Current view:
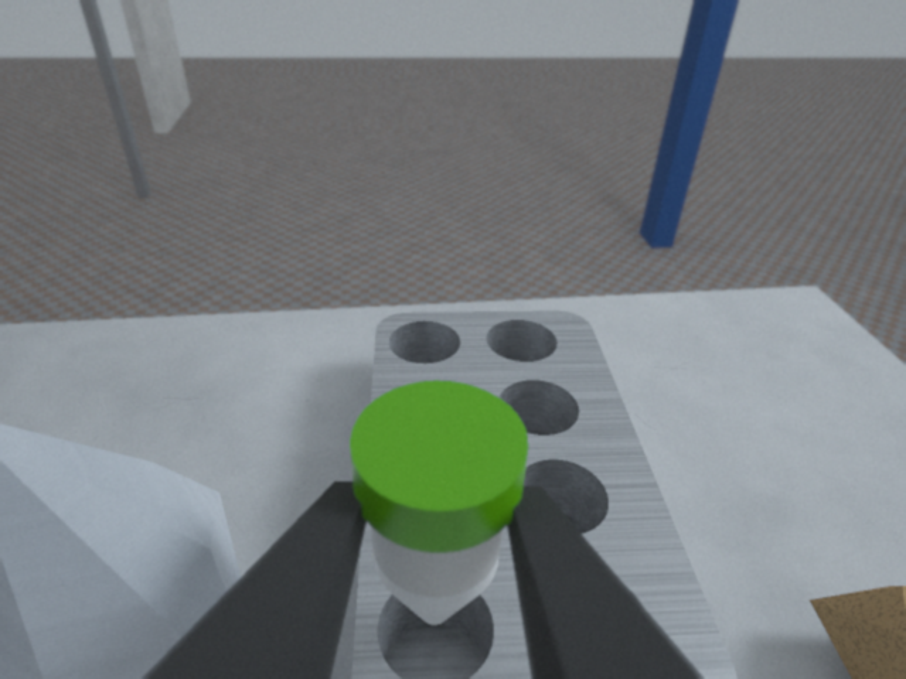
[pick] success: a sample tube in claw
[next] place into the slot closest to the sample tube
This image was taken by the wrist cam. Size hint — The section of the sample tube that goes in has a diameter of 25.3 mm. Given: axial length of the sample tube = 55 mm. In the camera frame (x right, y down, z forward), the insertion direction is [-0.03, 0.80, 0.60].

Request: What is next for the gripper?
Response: It's lined up and straight, so slide it straight in.
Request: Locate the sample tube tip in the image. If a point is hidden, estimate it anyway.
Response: (434, 610)
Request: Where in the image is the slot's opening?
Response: (435, 627)
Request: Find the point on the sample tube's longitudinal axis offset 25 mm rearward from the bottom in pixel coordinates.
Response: (436, 543)
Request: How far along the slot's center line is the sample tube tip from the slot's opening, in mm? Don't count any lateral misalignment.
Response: 7.5 mm
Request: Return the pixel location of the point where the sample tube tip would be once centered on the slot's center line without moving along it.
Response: (436, 610)
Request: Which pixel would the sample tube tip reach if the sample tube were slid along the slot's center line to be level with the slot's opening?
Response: (434, 628)
